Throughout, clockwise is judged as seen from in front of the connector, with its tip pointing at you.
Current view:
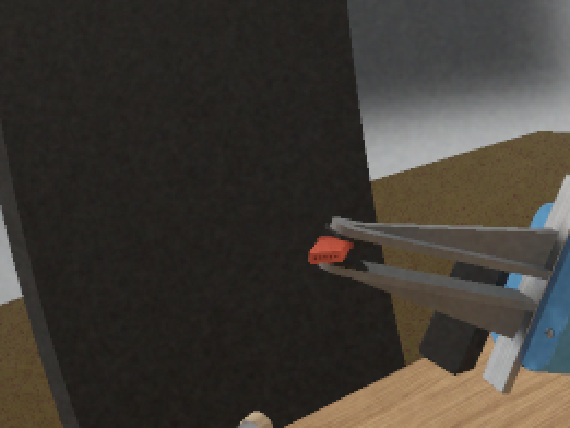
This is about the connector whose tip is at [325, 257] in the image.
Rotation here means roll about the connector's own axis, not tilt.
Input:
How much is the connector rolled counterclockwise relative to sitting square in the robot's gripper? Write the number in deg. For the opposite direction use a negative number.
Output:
27
